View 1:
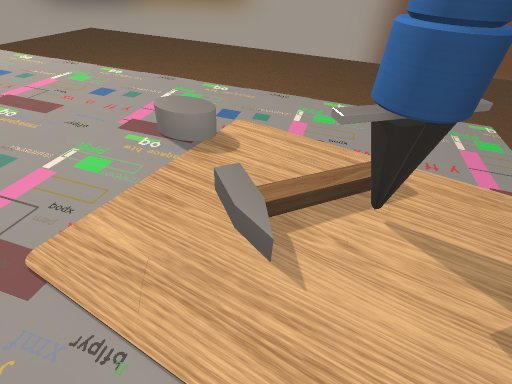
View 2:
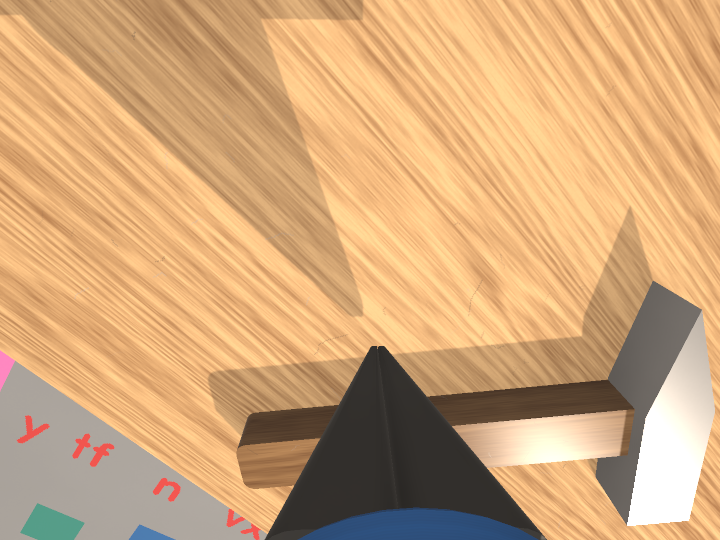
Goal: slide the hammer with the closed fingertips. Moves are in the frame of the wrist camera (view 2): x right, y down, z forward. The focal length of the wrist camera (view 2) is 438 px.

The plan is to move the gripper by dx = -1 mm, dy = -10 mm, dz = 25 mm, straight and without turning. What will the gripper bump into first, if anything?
The table

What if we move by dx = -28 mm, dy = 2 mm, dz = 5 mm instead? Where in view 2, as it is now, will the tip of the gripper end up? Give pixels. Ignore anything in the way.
[301, 353]
